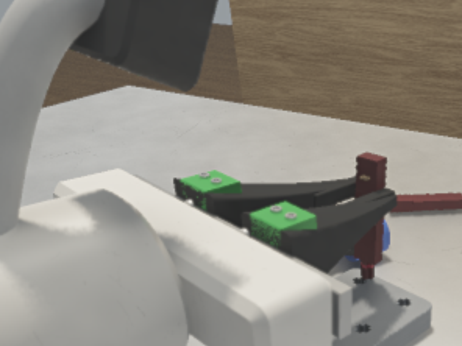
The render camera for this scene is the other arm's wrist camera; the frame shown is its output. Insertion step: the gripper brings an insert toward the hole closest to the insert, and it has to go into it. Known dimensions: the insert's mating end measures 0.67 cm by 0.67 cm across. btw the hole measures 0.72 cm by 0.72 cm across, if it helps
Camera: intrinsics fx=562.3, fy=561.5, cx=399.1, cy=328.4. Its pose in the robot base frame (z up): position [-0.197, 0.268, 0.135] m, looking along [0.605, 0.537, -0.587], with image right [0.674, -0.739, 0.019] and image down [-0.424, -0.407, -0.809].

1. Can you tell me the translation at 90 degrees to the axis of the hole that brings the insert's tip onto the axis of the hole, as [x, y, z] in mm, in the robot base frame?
[-3.2, 2.9, 0.0]
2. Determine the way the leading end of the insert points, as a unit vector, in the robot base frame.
[-0.04, 0.03, -1.00]
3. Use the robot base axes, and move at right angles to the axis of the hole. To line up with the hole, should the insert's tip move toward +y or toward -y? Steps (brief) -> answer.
Move to the right ≈ -4.3 mm, along [0.72, -0.69, 0.00]
Move away from the viewer ≈ -0.1 mm, along [0.69, 0.72, 0.00]
y: -4.3 × -0.69 + -0.1 × 0.72 = 2.9 mm
Final answer: +y
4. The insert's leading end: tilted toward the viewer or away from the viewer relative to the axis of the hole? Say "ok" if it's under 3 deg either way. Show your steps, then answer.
Leading end at [367, 276]
50 mm back along its center line: [370, 186]
If it were straight, that would be at [365, 186]
The difference has a component of 0.3 px away from the viewer
At about 0.8 px/mm, that's 0.3 / 0.8 = 0.4 mm
Its rear end leans asin(0.4 / 50) = 0° that way
Final answer: ok
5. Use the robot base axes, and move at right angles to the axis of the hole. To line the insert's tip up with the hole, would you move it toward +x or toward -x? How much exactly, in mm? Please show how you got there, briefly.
Move to the right ≈ -4.3 mm, along [0.72, -0.69, 0.00]
Move away from the viewer ≈ -0.1 mm, along [0.69, 0.72, 0.00]
x: -4.3 × 0.72 + -0.1 × 0.69 = -3.2 mm
Final answer: 3.2 mm -x
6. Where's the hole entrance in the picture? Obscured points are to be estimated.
[359, 280]
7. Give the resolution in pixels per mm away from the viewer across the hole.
1.0
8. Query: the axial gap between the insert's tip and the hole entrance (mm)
2.1
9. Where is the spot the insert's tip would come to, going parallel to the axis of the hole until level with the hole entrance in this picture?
[367, 280]
